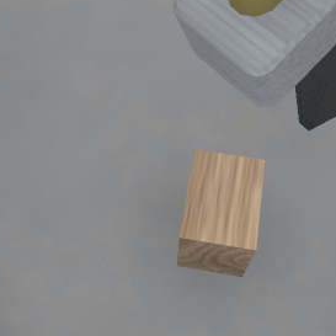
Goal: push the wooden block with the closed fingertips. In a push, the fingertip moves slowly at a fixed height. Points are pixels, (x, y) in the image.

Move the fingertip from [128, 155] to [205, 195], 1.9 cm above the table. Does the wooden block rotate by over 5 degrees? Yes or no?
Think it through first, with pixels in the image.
In the image, it goes mostly right.
The center of mass is at [219, 215].
The push's line passes above the center of mass.
Pushing right, above the center of mass, turns it clockwise.
Answer: Yes
